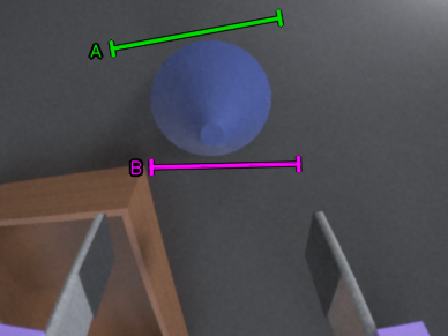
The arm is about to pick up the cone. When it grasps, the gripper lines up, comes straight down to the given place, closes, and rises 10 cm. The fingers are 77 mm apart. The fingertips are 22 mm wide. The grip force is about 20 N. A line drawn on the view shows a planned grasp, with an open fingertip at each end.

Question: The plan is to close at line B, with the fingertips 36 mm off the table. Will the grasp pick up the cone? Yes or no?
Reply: No
